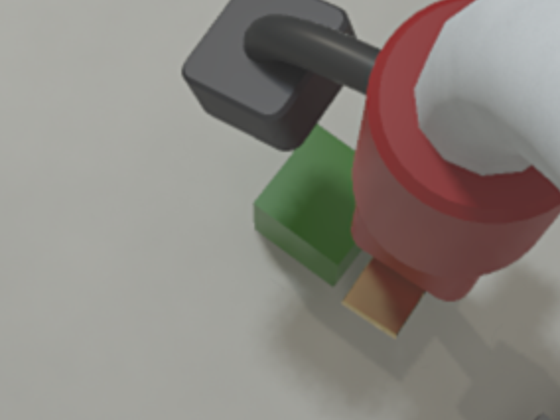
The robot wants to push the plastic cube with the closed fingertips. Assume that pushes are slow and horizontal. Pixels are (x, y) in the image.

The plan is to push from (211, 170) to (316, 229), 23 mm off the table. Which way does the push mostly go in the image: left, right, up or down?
right

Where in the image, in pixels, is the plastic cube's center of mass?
(325, 207)

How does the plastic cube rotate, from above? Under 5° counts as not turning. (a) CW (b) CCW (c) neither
b
